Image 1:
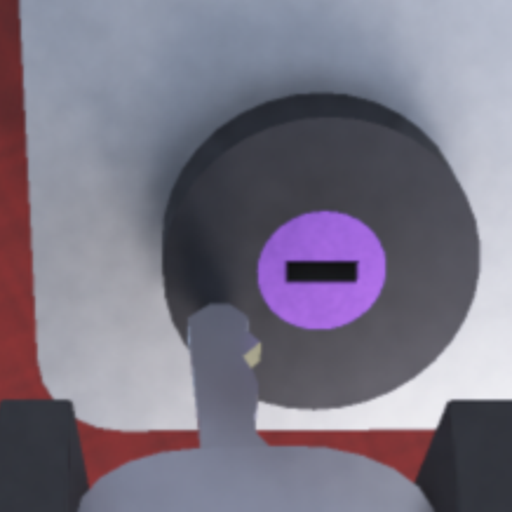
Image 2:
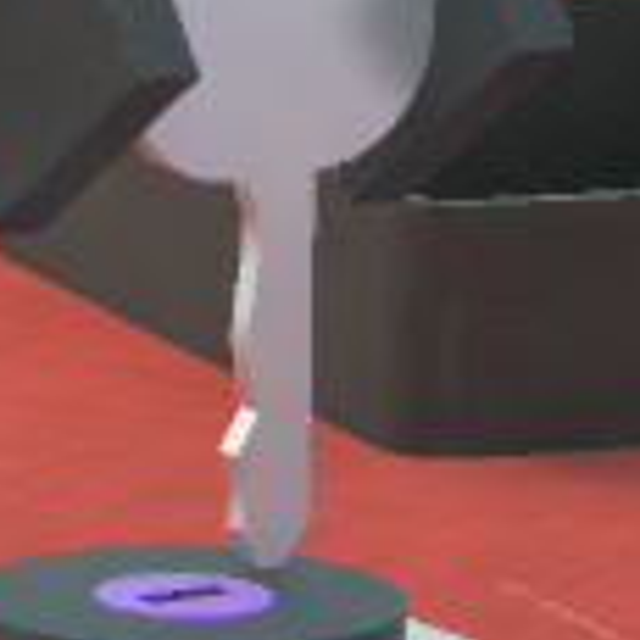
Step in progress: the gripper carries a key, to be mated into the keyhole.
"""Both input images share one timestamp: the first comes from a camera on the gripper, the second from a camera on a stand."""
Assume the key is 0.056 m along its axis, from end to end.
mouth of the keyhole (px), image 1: [321, 271]
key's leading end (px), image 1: [219, 313]
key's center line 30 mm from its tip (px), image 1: [245, 471]
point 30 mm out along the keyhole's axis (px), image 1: [360, 422]
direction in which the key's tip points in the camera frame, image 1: [-0.05, -0.46, 0.88]
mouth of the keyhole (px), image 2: [184, 595]
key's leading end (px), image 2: [262, 563]
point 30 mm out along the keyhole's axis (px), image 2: [199, 175]
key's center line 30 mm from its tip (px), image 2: [267, 151]
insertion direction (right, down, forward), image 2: [-0.01, 0.94, 0.34]
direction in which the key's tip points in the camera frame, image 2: [0.02, 0.93, 0.36]
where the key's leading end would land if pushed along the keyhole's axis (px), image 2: [262, 566]
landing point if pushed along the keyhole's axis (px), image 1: [219, 312]
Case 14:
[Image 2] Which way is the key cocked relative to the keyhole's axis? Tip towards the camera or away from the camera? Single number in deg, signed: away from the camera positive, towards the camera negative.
1
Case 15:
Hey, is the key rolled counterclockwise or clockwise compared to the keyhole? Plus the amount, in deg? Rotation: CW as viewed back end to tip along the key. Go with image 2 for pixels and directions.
0 degrees
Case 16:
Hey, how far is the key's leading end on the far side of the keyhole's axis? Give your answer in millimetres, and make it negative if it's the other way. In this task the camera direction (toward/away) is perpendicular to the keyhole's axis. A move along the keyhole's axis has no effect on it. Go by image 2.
10
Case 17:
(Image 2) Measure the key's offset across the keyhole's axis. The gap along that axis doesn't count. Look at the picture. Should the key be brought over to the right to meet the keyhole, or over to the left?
left
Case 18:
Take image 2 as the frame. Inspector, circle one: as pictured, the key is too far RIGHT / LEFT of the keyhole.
Right
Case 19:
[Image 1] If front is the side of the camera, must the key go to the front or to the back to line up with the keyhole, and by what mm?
To the front, 3 mm.
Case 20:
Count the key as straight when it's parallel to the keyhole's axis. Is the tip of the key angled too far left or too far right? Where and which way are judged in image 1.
Too far left
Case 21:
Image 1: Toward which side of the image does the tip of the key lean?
Left
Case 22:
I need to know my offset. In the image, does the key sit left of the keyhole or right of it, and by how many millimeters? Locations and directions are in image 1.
Left of it, 11 mm
